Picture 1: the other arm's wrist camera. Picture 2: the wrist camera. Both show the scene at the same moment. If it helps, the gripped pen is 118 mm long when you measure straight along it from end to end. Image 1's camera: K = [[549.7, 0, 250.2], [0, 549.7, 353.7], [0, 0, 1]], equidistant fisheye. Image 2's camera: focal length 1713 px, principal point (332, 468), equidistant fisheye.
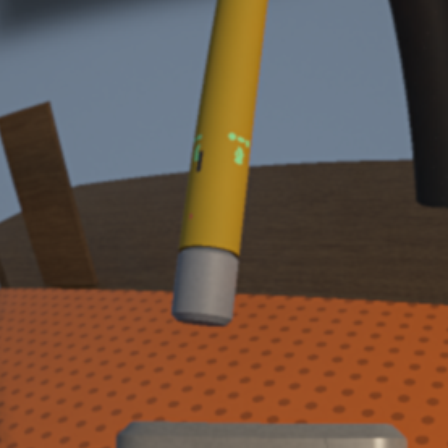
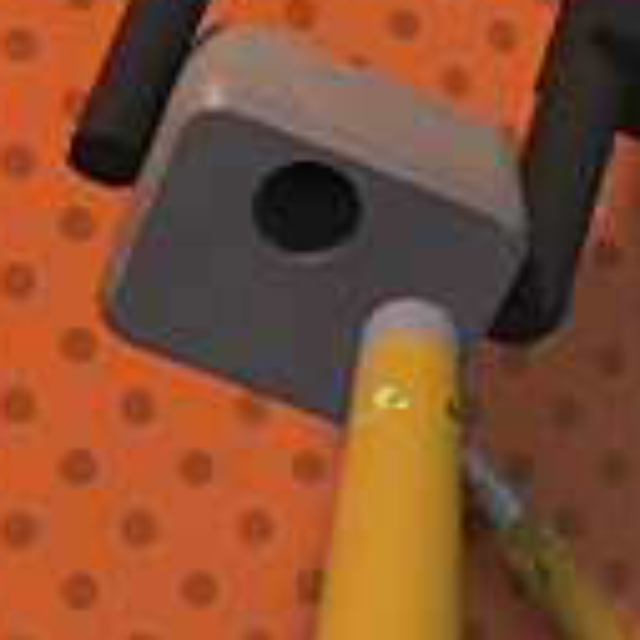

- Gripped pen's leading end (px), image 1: (200, 323)
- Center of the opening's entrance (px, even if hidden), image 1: (282, 427)
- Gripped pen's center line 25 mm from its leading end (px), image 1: (217, 180)
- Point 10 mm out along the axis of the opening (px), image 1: (283, 363)
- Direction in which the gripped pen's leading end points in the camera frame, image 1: [-0.10, 0.99, -0.06]
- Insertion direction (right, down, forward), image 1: [-0.01, 0.98, -0.20]
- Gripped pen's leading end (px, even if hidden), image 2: (410, 342)
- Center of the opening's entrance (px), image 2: (307, 211)
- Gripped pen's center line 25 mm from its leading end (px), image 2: (403, 431)
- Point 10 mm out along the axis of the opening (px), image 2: (302, 249)
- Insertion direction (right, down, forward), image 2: [0.04, -0.53, 0.85]
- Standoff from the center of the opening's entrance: 1.69 cm
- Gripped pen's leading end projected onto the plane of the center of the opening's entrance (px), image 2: (409, 272)
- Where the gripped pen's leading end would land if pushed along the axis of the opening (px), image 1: (197, 426)
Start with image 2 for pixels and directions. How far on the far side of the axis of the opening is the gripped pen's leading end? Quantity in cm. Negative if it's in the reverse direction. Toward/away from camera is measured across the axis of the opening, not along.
0.67
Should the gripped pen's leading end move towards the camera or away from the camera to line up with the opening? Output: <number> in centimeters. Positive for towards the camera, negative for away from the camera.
0.67
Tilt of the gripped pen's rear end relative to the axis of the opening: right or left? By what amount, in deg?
2° left
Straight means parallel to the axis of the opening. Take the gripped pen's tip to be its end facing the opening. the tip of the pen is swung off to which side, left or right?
right
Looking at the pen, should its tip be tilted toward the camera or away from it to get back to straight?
toward
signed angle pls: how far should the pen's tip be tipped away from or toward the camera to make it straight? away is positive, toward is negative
-9°
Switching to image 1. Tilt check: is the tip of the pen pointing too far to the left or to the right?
left
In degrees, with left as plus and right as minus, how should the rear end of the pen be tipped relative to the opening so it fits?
+5°
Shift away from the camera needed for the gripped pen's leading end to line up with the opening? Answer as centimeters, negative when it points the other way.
-0.27
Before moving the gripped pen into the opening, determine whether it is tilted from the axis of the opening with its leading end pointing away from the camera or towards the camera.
Away
